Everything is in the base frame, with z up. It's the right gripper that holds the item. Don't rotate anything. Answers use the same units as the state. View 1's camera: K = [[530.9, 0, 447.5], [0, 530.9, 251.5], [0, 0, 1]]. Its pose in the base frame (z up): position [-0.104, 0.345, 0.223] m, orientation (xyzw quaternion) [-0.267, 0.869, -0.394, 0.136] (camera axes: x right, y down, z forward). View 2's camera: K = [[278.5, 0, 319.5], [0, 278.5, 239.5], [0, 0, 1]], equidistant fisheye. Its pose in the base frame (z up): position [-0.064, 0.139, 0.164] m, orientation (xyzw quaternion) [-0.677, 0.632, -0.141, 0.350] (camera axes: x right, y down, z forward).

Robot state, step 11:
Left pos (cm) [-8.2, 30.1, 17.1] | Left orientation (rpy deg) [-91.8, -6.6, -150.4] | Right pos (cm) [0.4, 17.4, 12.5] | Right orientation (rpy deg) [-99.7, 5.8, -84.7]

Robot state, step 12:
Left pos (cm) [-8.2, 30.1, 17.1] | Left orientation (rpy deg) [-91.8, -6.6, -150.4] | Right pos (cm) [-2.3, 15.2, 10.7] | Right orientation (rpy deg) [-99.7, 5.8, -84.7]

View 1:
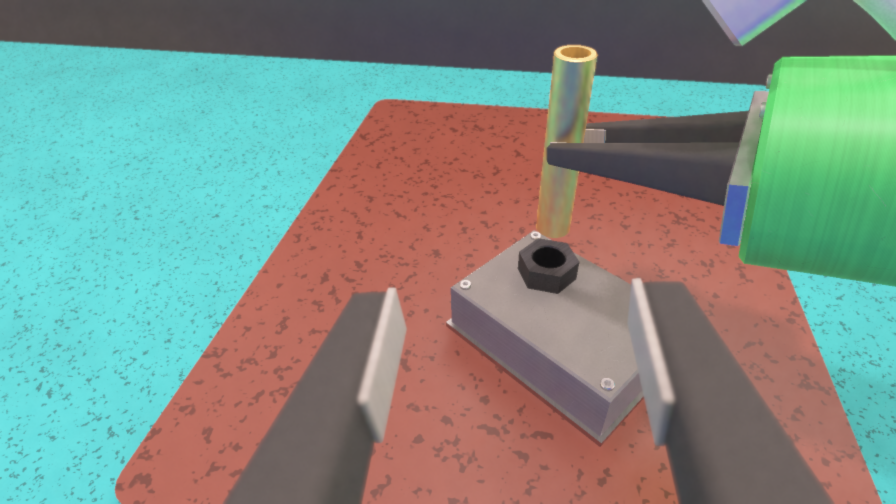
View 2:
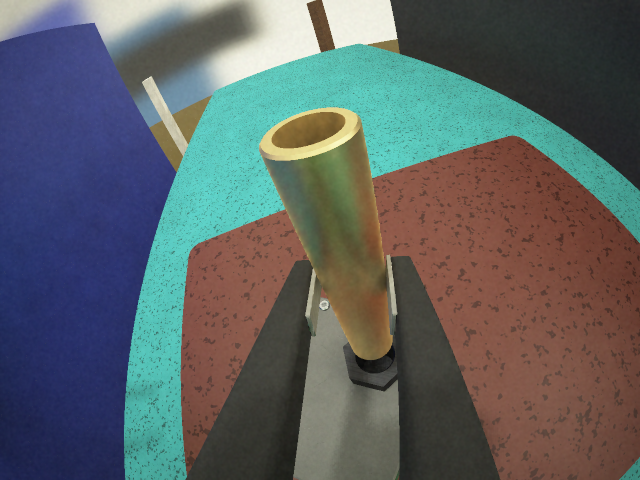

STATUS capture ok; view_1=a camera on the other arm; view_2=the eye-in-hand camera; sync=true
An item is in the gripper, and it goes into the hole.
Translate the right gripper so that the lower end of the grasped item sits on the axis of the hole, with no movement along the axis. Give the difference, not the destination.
[0.0, 0.0, 0.0]

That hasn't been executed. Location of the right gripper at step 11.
[0.4, 17.4, 12.5]

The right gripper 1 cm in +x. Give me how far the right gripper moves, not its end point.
[1.0, 0.0, 0.0]
